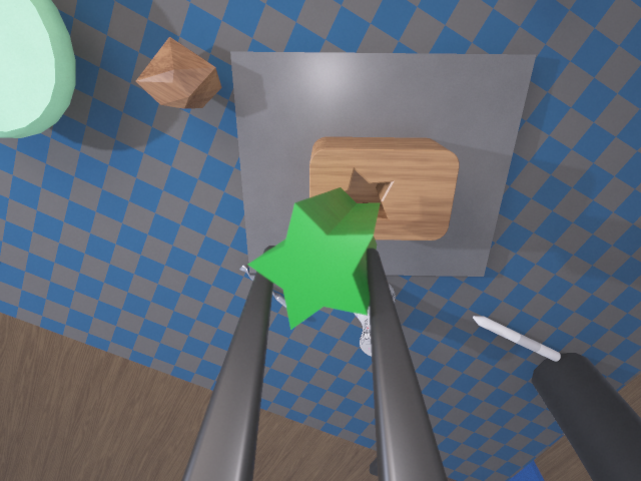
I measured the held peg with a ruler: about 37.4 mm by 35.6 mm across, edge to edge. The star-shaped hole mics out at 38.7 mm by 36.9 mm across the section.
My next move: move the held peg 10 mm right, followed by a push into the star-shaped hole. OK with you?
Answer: Not yet. Tilt the held peg's tail end 6 deg right and 16 deg to the far side, pivoting on its tip. Then make that move, and guide it straight in.
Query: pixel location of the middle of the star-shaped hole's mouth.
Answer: (363, 201)
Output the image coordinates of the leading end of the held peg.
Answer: (349, 221)
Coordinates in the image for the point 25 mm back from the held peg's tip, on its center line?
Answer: (344, 228)
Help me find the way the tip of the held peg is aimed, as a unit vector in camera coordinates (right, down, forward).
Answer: [0.18, -0.19, 0.97]
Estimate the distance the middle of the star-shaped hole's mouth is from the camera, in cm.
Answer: 22.5 cm
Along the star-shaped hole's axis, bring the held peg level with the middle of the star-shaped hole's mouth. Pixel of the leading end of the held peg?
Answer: (346, 205)
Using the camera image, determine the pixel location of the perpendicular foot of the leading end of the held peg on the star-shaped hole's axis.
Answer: (367, 217)
